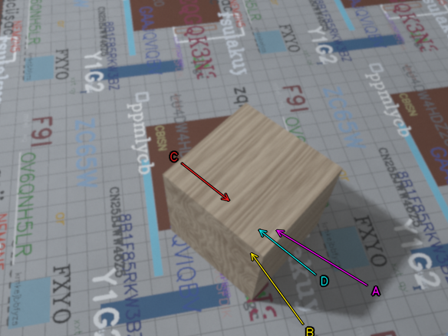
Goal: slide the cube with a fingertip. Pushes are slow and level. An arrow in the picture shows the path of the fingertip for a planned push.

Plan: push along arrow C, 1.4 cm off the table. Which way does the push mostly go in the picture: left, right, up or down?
right

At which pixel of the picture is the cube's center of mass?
(248, 202)

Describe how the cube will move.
It slides along with almost no turn.
